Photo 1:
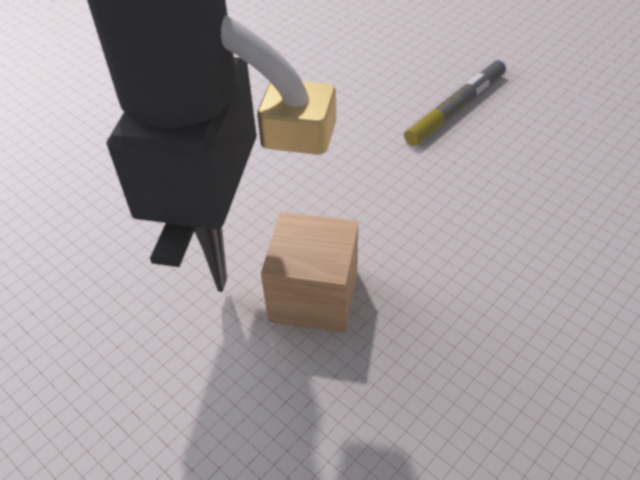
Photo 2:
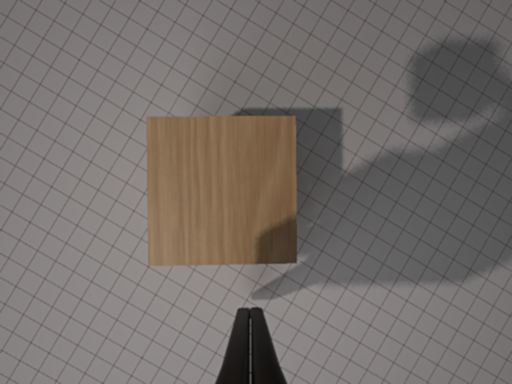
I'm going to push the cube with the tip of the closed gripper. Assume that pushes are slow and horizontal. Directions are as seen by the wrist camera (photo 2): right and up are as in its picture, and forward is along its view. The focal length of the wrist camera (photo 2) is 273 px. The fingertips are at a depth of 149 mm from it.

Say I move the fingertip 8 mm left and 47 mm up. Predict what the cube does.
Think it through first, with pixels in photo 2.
The push goes from (249, 310) to (234, 225).
In photo 2, it goes mostly up.
The center of mass is at (227, 190).
The push's line passes through the center of mass.
Pushing up, through the center of mass, slides it with almost no turn.
Answer: It slides along with almost no turn.
